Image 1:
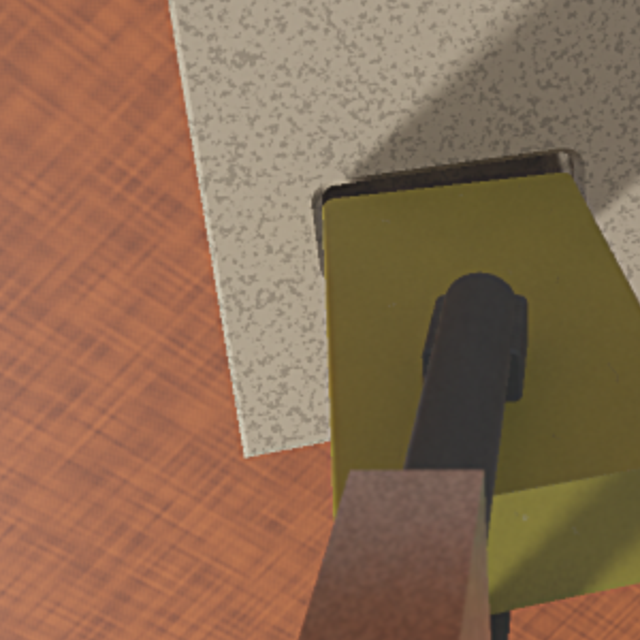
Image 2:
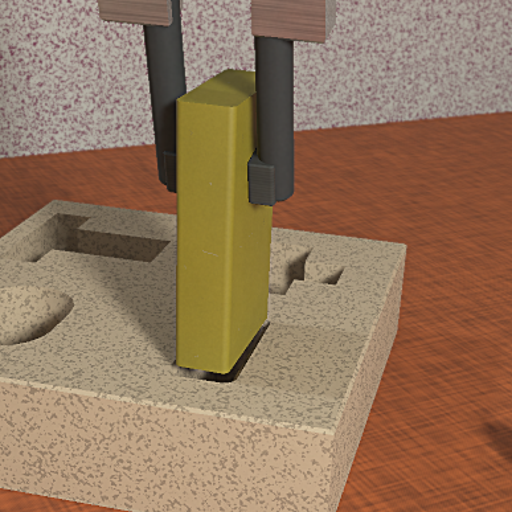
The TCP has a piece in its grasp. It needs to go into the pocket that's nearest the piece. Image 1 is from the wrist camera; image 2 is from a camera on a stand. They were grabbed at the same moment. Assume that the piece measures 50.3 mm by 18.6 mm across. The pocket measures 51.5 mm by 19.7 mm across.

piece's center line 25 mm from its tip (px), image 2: (225, 272)
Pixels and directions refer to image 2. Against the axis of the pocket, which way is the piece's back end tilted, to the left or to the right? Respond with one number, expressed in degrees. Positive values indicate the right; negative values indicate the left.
0
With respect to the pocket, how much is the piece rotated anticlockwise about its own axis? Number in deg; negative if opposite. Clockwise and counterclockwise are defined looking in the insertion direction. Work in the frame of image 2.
-2
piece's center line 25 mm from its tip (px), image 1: (470, 292)
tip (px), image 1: (452, 226)
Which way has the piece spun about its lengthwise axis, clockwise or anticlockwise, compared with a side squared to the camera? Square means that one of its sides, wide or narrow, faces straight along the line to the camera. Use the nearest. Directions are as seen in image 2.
clockwise
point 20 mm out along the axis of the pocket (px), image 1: (468, 265)
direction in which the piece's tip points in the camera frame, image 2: [-0.05, 0.87, 0.49]
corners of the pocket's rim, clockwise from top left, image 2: (215, 313), (266, 320), (229, 381), (172, 372)
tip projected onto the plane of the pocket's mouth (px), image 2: (223, 346)
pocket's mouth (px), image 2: (221, 345)
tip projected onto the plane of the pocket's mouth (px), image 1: (451, 220)
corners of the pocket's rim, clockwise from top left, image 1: (320, 191), (575, 154), (578, 239), (331, 279)
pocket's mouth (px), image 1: (454, 216)
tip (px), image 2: (223, 339)
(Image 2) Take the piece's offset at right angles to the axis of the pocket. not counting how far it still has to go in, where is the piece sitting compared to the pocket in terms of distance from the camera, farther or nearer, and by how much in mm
nearer, 1.0 mm
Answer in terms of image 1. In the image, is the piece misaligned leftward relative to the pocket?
Yes
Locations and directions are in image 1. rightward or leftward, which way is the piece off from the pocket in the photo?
leftward
